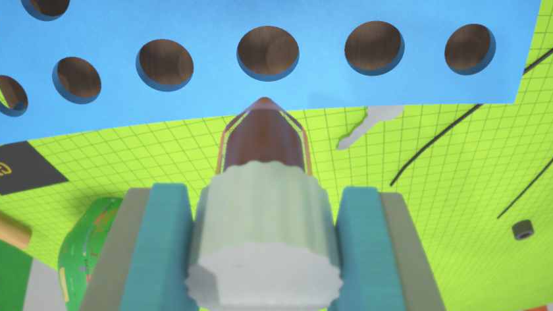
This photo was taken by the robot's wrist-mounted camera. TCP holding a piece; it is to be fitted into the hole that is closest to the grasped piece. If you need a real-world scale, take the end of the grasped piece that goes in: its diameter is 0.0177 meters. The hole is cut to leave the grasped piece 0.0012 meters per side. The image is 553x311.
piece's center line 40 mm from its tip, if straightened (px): [260, 248]
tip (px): [264, 105]
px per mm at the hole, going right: 3.2
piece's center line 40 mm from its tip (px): [263, 242]
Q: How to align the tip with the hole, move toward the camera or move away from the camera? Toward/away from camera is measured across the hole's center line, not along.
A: away
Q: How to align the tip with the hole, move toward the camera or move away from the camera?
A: away
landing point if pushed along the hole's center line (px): [266, 40]
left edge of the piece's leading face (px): [255, 104]
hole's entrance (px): [267, 54]
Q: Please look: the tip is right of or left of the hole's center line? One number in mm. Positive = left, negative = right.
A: +0.5
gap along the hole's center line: 36.9 mm
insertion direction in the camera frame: [-0.01, -0.71, 0.70]
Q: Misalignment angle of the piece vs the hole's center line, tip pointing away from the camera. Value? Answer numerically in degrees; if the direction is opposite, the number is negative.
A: +2
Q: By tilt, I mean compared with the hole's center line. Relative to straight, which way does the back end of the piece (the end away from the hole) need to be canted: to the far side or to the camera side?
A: Far side
